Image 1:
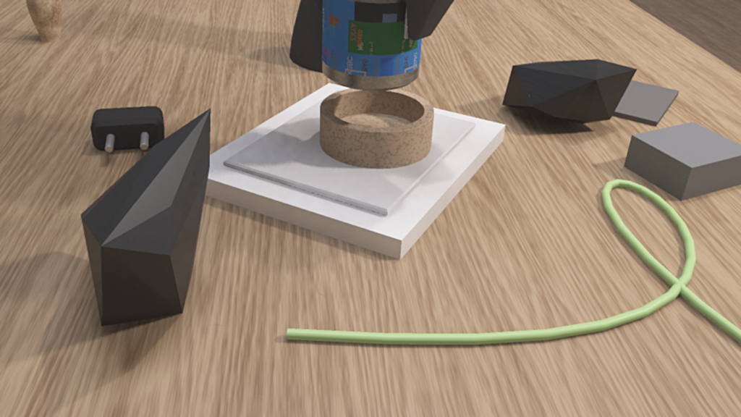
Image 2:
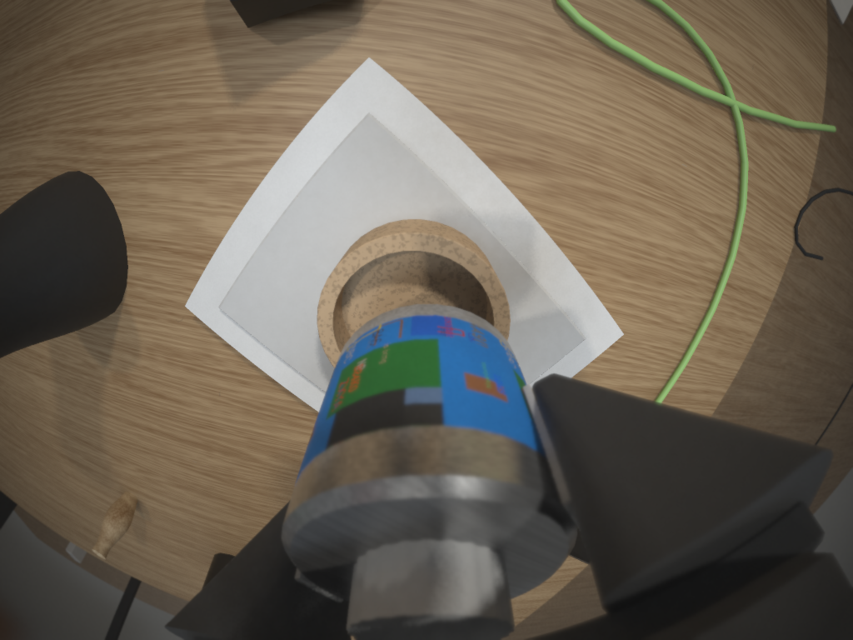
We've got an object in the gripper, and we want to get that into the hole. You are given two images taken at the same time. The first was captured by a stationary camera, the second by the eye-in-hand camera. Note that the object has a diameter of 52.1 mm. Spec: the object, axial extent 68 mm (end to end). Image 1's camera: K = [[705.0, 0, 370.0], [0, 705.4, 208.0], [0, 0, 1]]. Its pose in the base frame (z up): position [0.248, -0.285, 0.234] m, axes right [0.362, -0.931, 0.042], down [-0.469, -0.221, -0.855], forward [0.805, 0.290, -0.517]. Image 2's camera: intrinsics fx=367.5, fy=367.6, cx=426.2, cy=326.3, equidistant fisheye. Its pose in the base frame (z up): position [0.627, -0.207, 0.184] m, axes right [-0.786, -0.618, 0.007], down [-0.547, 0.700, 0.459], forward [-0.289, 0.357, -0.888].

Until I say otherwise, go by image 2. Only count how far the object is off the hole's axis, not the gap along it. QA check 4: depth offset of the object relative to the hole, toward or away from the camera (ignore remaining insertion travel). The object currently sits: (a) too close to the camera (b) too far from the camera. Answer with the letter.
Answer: b

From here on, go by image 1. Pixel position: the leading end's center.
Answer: (370, 74)

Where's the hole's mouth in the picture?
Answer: (377, 107)

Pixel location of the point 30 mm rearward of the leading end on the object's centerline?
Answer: (372, 18)

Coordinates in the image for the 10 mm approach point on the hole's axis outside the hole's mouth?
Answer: (378, 90)

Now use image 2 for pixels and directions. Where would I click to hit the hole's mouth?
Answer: (413, 330)

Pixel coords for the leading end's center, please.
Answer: (427, 385)

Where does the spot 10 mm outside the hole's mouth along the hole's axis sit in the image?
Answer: (412, 345)

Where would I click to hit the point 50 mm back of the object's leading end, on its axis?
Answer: (429, 543)

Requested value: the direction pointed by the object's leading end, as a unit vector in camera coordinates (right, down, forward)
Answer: [-0.01, -0.46, 0.89]

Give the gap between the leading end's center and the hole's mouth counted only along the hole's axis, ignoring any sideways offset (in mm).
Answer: 21.8 mm

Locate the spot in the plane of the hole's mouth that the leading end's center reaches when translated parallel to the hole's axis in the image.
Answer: (426, 346)

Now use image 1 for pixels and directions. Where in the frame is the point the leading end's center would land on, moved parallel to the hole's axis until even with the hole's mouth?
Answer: (368, 111)
